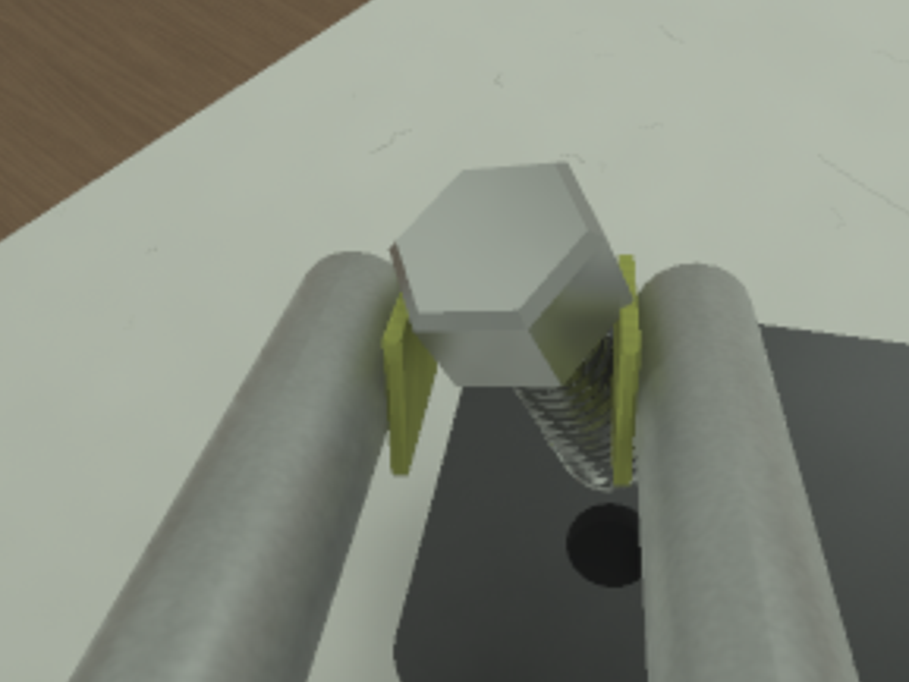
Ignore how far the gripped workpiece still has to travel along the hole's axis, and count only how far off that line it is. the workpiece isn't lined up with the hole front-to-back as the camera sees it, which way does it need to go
back, away from the camera
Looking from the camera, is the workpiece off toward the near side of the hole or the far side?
Near side
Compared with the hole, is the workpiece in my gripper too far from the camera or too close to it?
It's too close to the camera.
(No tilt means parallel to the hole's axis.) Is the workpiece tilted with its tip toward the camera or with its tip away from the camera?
It's tilted 4.4° with its tip away from the camera.
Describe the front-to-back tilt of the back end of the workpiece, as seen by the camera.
Leaning toward the camera
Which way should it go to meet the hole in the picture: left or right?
Right
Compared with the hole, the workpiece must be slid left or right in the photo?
Right
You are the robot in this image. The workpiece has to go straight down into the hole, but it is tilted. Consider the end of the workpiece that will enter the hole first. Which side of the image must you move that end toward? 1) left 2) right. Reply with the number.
1
